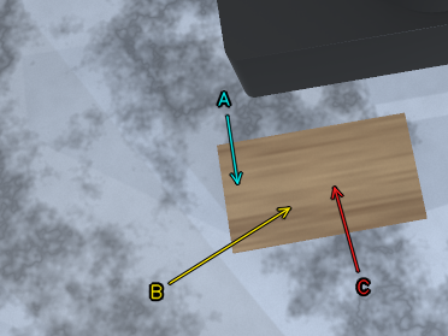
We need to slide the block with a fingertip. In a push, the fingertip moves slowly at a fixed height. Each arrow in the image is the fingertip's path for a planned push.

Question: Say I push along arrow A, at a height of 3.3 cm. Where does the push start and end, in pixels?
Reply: From (227, 115) to (237, 183)

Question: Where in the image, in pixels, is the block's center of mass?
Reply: (319, 187)

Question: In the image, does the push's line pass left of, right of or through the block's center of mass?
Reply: Left of it

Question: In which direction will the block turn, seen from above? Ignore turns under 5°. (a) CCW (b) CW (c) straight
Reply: a
